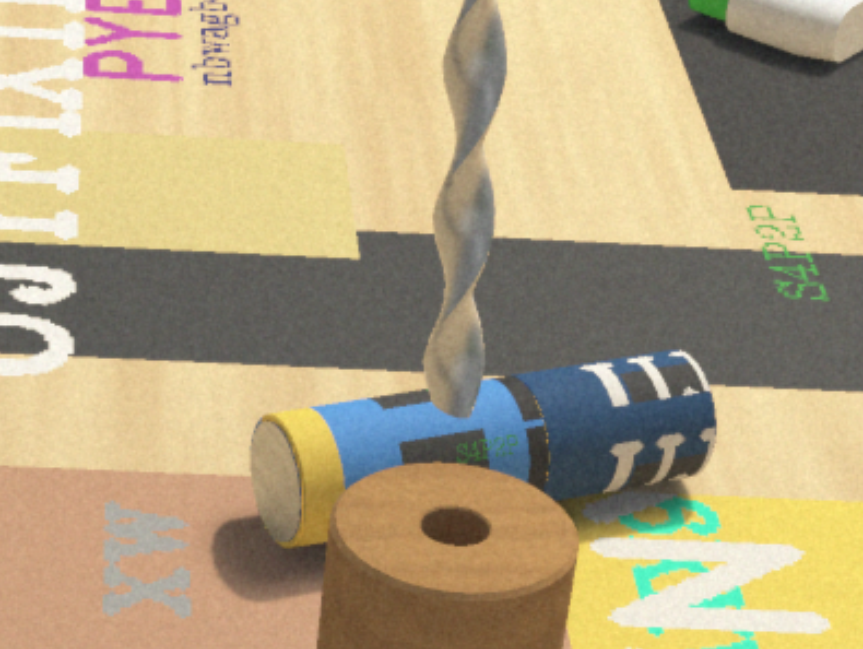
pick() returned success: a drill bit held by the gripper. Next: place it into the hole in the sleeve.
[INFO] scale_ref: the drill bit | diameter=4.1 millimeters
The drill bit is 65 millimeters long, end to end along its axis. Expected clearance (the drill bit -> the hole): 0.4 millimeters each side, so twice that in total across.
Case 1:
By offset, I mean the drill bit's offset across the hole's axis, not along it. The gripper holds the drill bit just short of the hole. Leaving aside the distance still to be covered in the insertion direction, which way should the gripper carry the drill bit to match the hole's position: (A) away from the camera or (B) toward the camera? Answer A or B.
A
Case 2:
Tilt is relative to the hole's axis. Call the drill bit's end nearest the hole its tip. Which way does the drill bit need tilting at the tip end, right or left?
Left
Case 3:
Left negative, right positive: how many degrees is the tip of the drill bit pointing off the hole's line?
3°
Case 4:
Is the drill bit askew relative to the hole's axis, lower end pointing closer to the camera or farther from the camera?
Closer
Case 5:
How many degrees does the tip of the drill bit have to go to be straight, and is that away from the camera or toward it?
5°, away from the camera
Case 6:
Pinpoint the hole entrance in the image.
[455, 525]
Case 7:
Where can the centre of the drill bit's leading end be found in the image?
[450, 407]
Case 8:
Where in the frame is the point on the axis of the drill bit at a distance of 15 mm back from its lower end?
[465, 196]
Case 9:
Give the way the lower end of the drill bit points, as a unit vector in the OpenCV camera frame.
[-0.04, 0.87, 0.49]
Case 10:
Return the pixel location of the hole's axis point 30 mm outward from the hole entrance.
[505, 136]
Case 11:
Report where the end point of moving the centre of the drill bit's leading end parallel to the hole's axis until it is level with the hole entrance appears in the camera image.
[432, 550]
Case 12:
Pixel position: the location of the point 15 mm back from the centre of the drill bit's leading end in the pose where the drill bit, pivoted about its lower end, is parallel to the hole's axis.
[475, 205]
